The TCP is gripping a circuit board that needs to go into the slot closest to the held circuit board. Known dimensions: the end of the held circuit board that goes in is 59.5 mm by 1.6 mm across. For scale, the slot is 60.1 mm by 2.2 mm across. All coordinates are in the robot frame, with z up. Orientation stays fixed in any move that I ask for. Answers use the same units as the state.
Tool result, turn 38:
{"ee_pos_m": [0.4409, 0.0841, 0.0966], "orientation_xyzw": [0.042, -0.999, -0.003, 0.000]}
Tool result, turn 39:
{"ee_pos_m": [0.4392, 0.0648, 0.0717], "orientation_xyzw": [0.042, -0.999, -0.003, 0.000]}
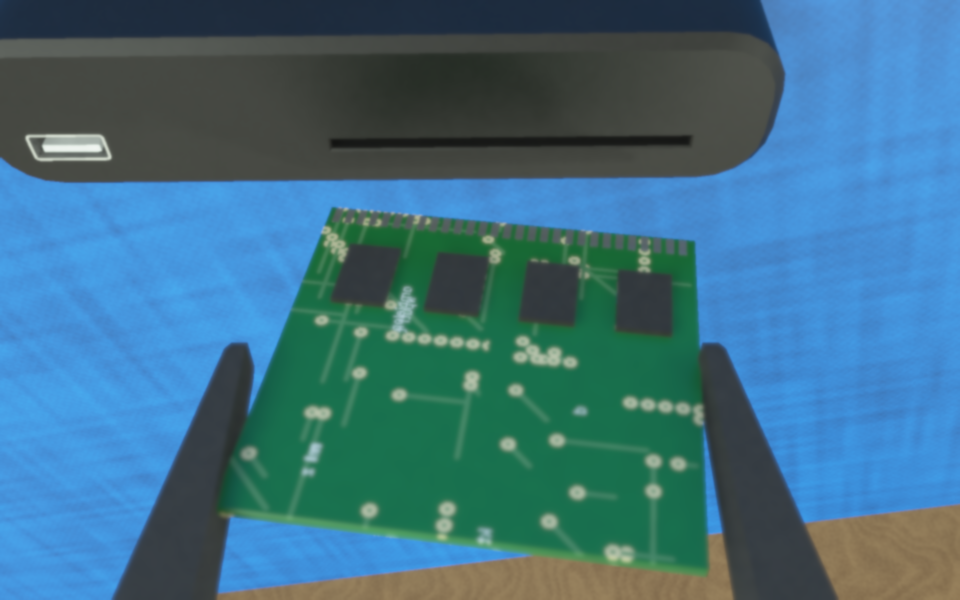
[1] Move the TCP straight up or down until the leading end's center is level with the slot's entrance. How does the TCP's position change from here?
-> [0.0000, 0.0000, -0.0129]
